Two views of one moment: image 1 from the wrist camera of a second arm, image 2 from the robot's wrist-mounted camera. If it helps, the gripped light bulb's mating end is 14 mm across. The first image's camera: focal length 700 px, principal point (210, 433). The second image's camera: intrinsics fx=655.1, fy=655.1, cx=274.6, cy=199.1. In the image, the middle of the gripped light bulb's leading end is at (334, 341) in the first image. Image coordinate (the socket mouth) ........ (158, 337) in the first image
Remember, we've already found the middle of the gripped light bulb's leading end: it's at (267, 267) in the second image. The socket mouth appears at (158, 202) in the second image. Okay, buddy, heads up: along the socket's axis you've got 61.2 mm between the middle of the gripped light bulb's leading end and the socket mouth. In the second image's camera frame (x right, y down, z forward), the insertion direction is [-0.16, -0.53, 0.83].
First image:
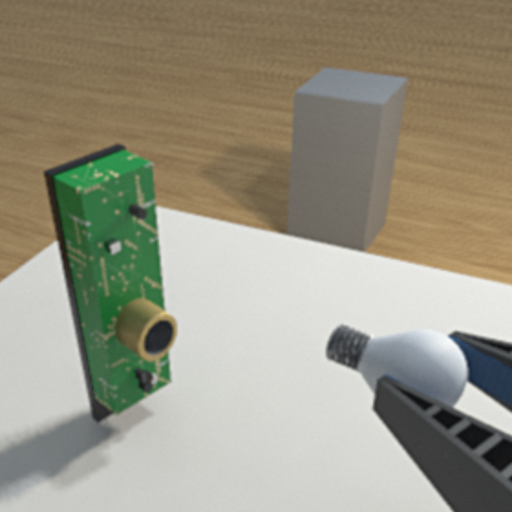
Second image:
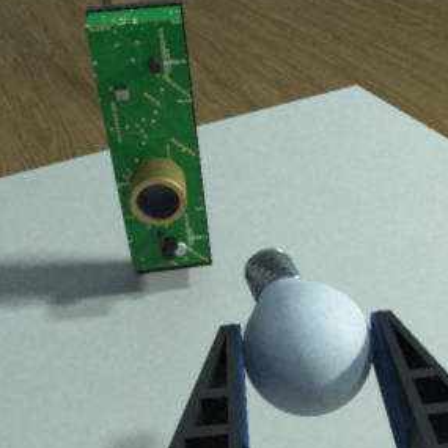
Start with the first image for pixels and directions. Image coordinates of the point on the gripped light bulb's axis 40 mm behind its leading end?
(440, 385)
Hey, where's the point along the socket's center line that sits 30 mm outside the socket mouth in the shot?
(211, 371)
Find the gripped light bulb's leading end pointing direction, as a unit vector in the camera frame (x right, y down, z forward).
[-0.79, -0.42, 0.45]
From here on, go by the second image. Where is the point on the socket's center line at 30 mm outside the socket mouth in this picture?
(159, 252)
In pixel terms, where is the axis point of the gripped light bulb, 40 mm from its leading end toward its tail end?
(319, 372)
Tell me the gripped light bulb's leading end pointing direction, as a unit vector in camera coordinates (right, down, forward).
[-0.31, -0.52, 0.80]
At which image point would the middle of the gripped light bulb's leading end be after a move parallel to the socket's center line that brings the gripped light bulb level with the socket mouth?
(241, 160)
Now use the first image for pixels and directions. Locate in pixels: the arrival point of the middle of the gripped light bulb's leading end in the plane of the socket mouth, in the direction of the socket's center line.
(215, 277)
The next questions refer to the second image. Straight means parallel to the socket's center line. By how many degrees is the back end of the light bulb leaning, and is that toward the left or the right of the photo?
9°, toward the right.
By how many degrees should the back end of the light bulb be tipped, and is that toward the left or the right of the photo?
9°, toward the left.
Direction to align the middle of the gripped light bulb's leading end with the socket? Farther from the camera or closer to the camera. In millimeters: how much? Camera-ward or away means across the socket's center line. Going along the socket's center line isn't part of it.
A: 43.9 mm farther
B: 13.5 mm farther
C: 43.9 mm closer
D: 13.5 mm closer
B
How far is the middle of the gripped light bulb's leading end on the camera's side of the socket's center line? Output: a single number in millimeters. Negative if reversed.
13.5
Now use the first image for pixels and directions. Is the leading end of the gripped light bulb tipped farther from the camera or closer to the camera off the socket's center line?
closer
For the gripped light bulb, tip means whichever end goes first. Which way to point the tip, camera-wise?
Away from the camera.
